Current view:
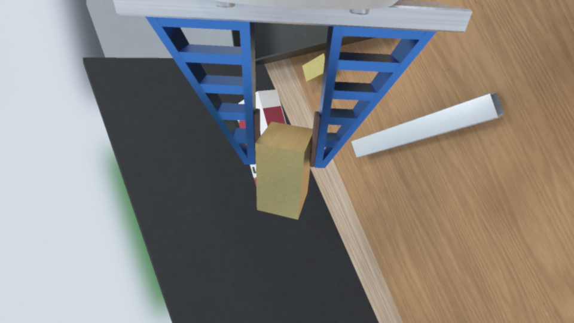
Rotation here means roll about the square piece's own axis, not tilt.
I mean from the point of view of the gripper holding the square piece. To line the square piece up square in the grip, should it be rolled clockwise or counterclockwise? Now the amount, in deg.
14.6° counterclockwise
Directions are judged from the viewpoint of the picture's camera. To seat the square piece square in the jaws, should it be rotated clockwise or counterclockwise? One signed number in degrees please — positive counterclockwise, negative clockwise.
14.6
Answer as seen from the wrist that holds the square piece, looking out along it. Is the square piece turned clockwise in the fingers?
Yes
